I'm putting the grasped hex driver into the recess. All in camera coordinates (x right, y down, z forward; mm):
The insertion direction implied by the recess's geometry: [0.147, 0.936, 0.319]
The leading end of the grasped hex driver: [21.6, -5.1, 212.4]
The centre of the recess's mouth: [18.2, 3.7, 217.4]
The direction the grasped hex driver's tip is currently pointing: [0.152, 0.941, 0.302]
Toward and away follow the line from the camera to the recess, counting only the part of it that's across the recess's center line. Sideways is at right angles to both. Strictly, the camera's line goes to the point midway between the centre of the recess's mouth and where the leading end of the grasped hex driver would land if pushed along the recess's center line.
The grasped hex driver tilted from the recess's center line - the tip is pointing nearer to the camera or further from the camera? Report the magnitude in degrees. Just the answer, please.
nearer, 1°
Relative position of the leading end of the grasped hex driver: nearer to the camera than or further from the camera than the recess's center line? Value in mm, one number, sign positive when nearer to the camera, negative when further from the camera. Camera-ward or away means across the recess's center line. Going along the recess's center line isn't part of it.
1.7
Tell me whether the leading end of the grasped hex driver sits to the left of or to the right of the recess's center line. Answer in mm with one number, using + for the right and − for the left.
5.0
